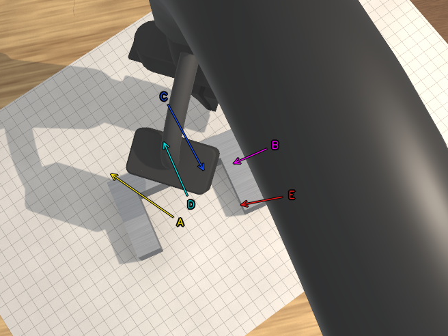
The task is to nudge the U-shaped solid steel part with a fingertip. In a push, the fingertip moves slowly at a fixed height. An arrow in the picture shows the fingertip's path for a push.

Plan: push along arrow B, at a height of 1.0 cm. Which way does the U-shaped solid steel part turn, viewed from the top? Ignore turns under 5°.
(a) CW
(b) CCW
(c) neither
c
